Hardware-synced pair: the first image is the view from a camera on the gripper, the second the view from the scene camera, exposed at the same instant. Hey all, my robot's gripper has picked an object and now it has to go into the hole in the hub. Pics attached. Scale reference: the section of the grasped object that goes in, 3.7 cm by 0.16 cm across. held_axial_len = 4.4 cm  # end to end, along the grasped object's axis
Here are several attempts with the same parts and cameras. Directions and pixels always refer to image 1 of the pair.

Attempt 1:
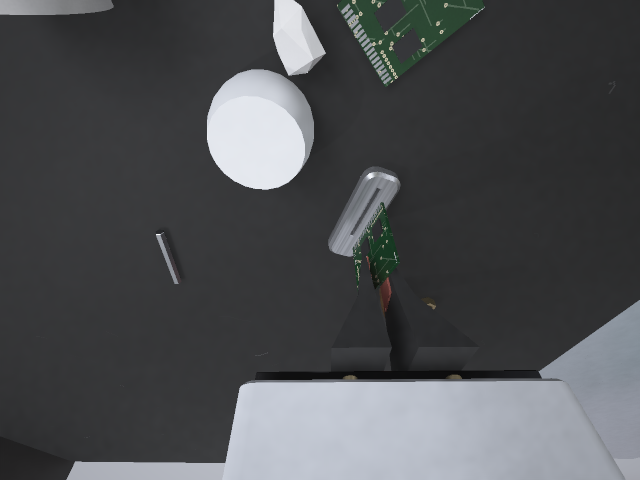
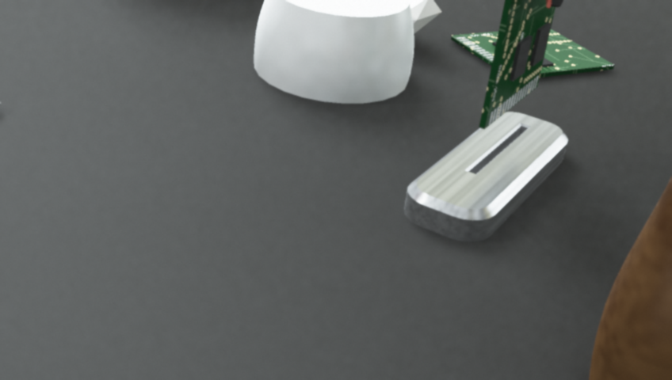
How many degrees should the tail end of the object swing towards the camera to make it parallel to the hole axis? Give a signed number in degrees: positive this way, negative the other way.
0
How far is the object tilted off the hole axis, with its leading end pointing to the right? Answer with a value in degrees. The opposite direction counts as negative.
0
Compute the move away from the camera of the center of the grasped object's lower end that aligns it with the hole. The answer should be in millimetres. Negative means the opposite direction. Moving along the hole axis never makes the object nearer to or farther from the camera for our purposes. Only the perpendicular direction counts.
0
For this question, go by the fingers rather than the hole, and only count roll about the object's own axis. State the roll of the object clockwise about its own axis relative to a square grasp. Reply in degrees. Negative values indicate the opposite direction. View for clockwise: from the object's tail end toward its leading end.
21
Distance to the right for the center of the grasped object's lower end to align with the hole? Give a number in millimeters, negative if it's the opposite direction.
0
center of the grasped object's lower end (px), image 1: [366, 226]
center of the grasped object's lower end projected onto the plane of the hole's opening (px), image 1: [364, 214]

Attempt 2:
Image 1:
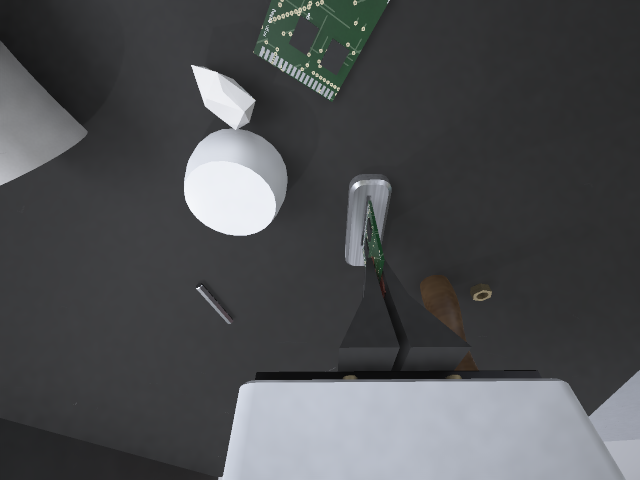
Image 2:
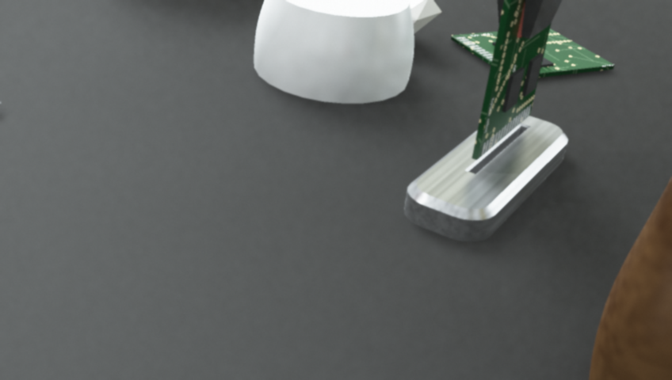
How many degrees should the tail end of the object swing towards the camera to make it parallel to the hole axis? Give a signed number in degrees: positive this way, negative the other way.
0
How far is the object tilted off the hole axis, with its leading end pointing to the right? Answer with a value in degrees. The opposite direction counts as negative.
0
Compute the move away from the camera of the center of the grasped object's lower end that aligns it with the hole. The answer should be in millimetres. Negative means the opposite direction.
0
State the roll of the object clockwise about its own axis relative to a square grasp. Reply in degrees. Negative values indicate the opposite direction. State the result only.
0
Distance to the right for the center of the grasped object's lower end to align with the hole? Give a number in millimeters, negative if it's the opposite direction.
0
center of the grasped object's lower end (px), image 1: [366, 226]
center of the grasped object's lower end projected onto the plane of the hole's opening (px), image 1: [365, 223]

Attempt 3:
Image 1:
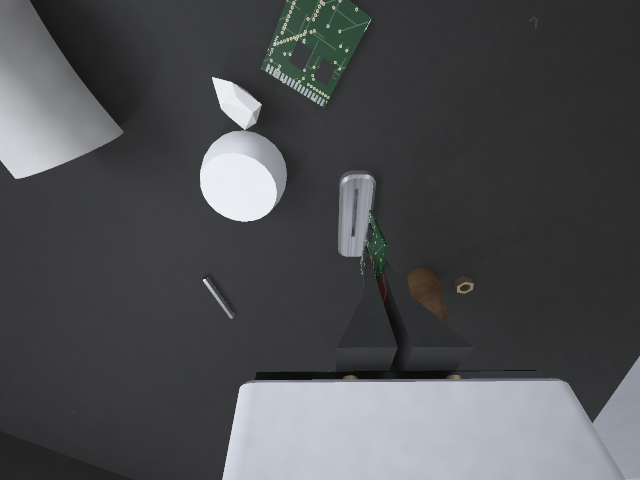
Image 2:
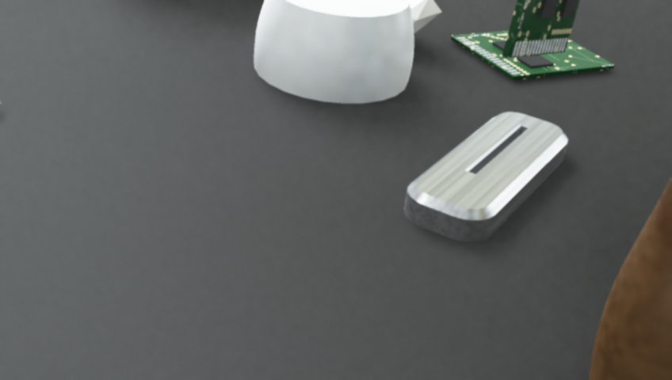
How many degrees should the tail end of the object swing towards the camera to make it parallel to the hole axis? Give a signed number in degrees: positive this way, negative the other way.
-11
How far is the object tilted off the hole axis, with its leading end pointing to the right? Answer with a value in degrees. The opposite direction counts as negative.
-3
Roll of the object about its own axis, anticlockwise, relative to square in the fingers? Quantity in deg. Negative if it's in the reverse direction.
-5
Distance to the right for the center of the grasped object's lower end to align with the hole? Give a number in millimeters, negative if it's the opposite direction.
-4
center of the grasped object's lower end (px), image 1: [365, 239]
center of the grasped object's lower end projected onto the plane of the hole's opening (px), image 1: [360, 214]
